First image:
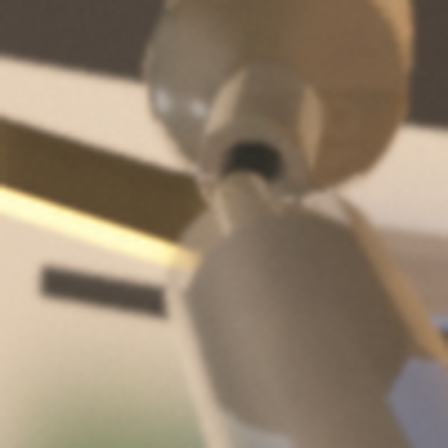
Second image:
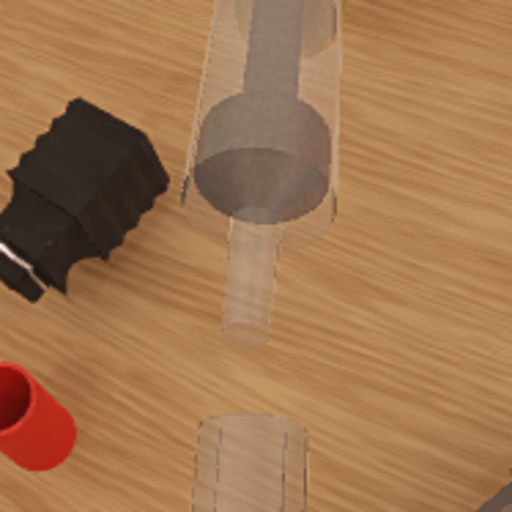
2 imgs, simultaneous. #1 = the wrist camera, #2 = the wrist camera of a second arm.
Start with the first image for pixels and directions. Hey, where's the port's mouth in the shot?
[252, 171]
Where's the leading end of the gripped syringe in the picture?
[240, 196]
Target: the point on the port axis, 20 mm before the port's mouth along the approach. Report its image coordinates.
[228, 260]
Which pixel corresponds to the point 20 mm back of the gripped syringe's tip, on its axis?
[284, 296]
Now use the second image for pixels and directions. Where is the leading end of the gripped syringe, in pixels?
[244, 336]
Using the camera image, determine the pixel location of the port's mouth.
[252, 428]
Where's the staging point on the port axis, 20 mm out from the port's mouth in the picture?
[262, 238]
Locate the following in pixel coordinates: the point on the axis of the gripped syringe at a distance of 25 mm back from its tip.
[263, 157]
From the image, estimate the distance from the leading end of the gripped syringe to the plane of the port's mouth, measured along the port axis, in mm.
9.3
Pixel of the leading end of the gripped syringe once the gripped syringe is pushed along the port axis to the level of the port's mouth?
[239, 427]
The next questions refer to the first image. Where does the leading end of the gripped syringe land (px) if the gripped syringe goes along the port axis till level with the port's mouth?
[251, 158]
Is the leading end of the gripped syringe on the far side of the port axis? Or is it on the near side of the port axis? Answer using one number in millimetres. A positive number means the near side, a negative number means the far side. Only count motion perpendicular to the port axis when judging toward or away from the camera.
+1.2
